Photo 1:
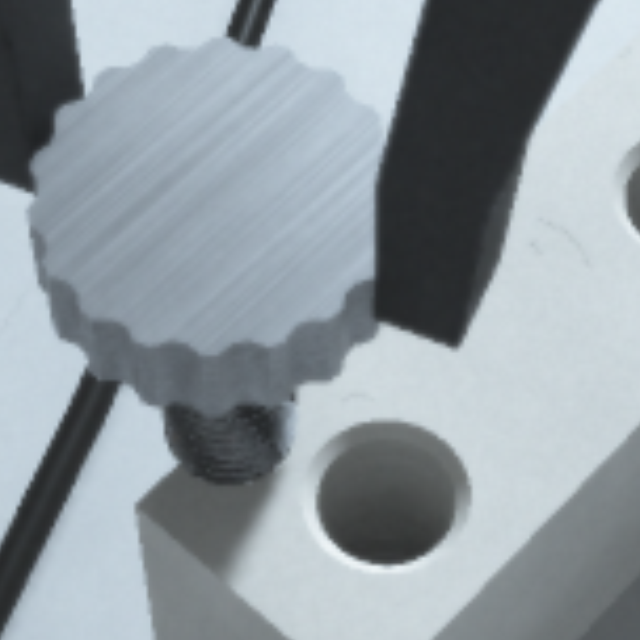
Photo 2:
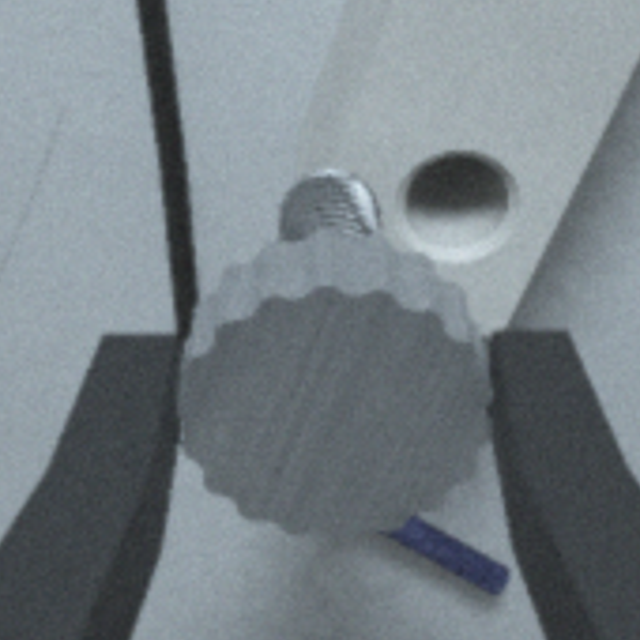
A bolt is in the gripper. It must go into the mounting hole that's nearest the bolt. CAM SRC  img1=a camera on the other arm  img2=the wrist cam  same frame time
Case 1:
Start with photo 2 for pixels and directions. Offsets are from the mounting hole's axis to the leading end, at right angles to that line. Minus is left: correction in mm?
19.9 mm
